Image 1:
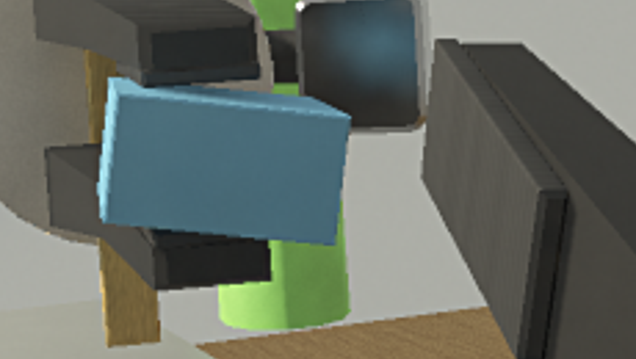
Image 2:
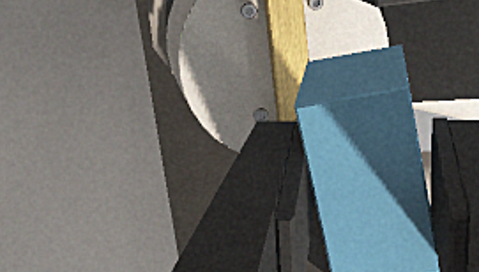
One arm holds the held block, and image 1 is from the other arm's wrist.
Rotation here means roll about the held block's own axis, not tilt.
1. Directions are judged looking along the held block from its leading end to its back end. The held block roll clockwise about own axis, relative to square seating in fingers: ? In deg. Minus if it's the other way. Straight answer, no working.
+10
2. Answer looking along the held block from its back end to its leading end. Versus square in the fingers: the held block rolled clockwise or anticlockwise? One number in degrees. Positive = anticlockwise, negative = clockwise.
+10
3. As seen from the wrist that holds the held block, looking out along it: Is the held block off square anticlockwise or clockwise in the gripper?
Anticlockwise
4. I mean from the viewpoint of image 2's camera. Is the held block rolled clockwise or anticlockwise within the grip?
Anticlockwise
